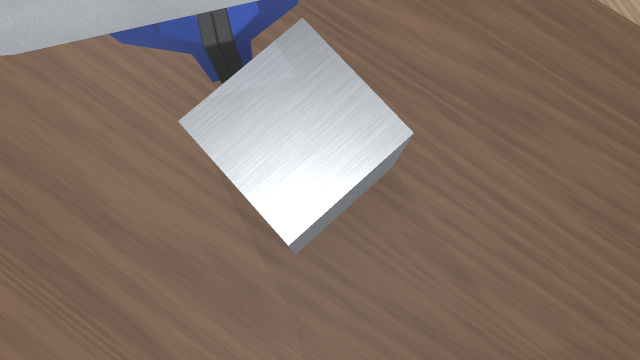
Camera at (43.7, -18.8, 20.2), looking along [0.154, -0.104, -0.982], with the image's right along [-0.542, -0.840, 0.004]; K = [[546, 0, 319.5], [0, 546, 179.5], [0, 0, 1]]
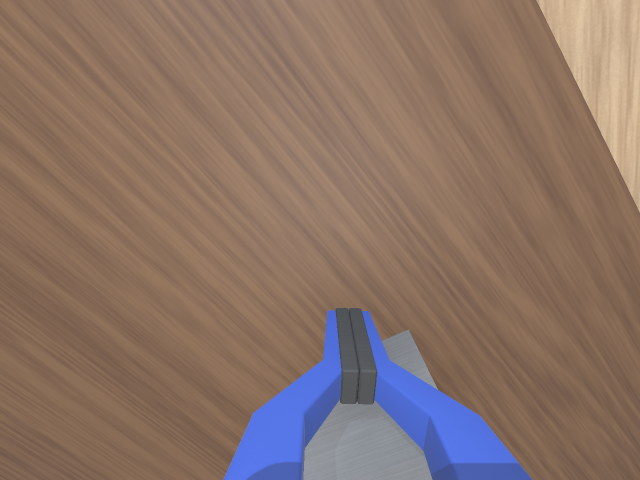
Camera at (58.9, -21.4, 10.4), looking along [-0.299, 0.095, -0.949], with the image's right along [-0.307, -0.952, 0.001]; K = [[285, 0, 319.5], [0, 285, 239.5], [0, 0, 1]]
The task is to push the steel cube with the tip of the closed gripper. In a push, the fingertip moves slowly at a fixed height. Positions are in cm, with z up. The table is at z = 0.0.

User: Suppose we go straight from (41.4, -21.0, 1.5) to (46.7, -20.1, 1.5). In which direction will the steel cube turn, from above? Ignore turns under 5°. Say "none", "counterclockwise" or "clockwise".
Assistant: clockwise
